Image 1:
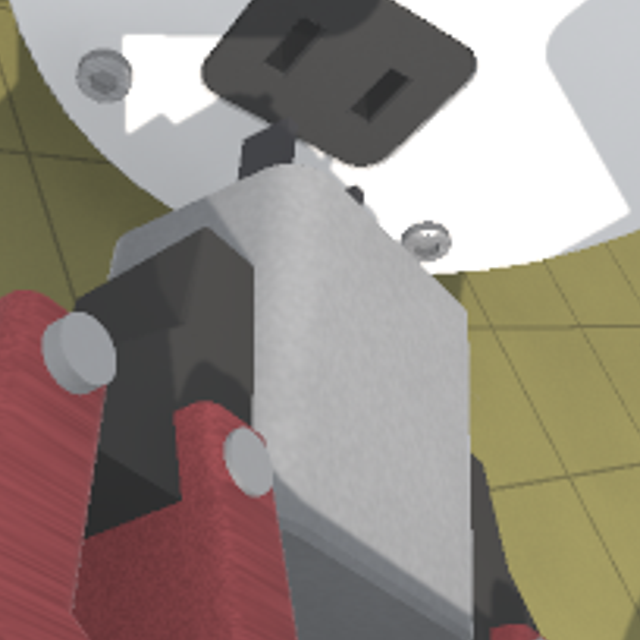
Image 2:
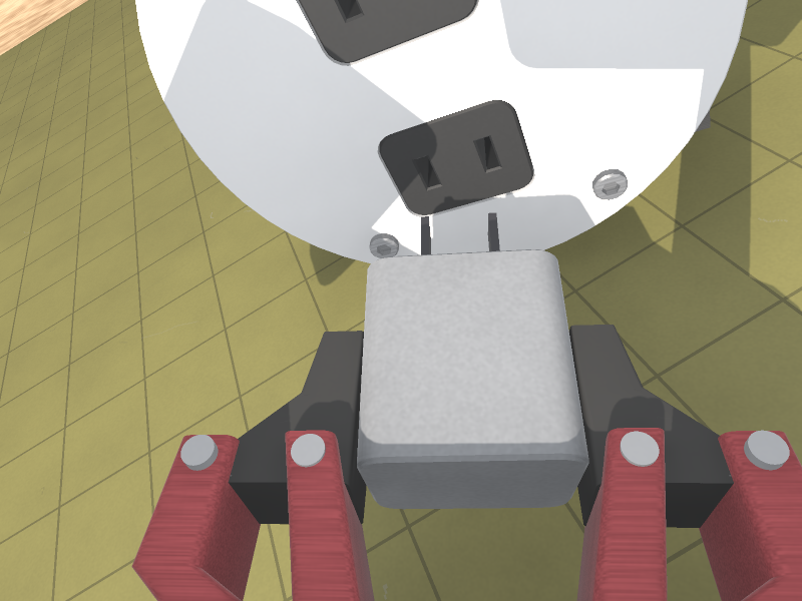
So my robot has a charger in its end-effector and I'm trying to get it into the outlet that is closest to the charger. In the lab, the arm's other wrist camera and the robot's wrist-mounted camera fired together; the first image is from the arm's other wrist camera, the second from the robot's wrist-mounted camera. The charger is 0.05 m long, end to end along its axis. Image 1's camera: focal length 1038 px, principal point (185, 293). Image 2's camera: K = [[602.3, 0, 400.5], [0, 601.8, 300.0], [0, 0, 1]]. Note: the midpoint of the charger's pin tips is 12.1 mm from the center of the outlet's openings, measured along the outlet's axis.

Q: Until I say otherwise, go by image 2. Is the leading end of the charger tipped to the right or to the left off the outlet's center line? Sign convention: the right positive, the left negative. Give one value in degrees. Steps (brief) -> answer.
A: Leading end at (458, 224)
50 mm back along its center line: (471, 484)
If it were straight, that would be at (464, 467)
The difference has a component of 6.1 px to the right
At about 6.99 px/mm, that's 6.1 / 6.99 = 0.9 mm
Its rear end leans asin(0.9 / 50) = 1° that way, so its leading end points to the left
Answer: -1
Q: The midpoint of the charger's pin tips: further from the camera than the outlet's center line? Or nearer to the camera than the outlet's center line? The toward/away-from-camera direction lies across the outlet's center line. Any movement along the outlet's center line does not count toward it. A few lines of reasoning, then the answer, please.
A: Image 2: leading end at (458, 224), outlet at (457, 164)
Image 1: leading end at (304, 163), outlet at (336, 72)
Let g be the gap along the axis, d the offset away from image 2's camera, and s the offset to the right in image 2
s ≈ 0.0 mm
In image 2 it looks 11.3 mm out along the axis: 0.6 g + 0.8 d = 11.3
In image 1 it looks -4.3 mm across the axis (right is positive): -0.86 d + 0.51 s = -4.3
Solving: g = 12.2 mm, d = 5.0 mm
Answer: Further
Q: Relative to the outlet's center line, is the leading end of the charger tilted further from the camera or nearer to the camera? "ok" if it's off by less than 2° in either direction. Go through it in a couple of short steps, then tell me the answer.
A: Leading end at (458, 224)
50 mm back along its center line: (471, 484)
If it were straight, that would be at (464, 467)
The difference has a component of 20.7 px further from the camera
At about 2.98 px/mm, that's 20.7 / 2.98 = 6.9 mm
Its rear end leans asin(6.9 / 50) = 8° that way, so its leading end points nearer to the camera
Answer: Nearer
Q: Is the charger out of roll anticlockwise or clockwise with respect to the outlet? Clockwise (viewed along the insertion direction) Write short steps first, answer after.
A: Across its leading end, its midline runs from (422, 226) to (495, 222)
Matched to the outlet, that would run from (424, 232) to (494, 215)
So it's rolled about 17° clockwise
Answer: Clockwise
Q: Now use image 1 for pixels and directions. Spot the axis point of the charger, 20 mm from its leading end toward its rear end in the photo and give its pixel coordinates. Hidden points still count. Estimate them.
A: (290, 311)
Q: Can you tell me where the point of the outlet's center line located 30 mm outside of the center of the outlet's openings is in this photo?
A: (352, 263)
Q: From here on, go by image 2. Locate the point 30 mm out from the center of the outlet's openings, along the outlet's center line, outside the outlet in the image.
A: (460, 273)
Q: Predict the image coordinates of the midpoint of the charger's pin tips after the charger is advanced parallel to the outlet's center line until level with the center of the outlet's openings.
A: (457, 184)
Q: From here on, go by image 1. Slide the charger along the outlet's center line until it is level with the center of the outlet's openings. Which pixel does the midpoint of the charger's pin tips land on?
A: (301, 94)
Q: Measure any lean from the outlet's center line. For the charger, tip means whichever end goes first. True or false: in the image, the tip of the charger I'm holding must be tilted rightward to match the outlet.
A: False
